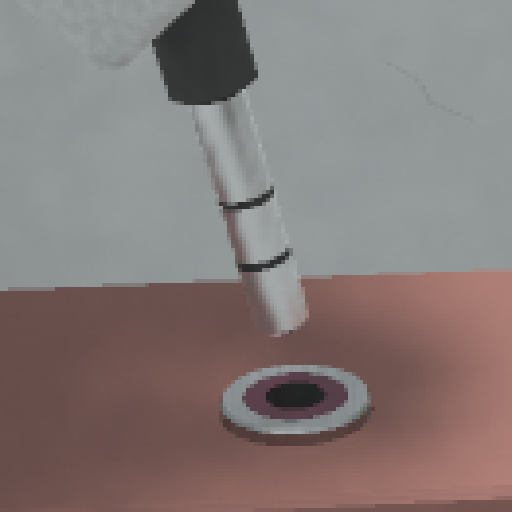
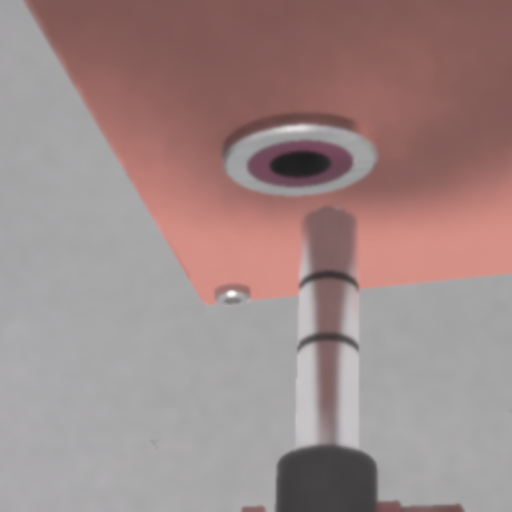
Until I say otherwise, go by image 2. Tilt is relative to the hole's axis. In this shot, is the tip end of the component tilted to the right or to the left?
It's tilted to the right.

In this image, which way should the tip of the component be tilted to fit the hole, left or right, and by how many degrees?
Left, 4 degrees

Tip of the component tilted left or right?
Right

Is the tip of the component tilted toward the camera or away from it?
away

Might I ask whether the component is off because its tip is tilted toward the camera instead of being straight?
No

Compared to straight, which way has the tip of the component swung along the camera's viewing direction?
Away from the camera

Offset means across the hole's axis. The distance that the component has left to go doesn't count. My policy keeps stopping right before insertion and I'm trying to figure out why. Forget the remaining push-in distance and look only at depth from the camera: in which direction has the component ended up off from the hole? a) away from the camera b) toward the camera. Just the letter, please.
b

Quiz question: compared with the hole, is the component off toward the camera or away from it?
Toward it

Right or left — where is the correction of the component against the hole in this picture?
Left

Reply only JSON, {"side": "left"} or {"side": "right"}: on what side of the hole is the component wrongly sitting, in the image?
{"side": "right"}

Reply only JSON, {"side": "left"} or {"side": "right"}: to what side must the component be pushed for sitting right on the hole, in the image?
{"side": "left"}
